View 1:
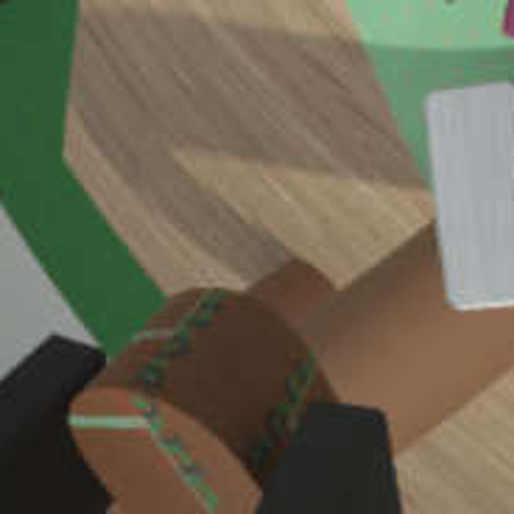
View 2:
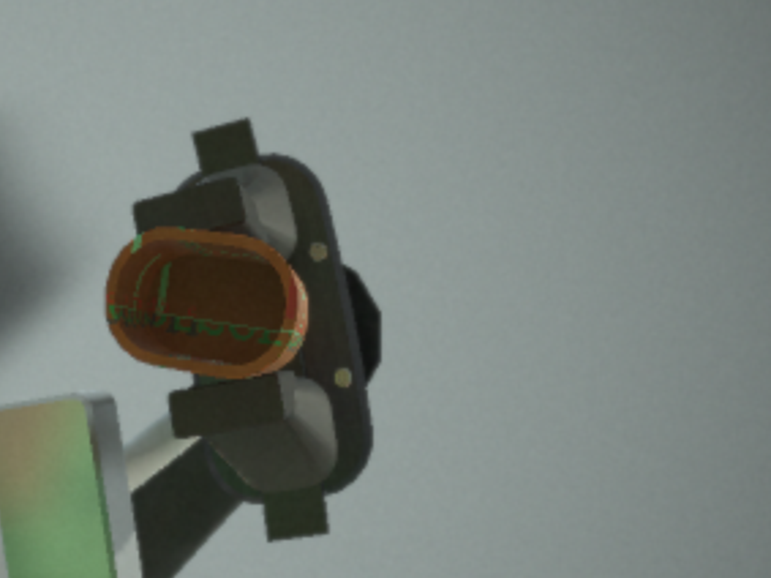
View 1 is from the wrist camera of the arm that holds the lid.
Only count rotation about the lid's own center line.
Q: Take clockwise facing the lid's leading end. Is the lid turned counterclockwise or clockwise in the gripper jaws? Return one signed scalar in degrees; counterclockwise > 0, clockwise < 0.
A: -20
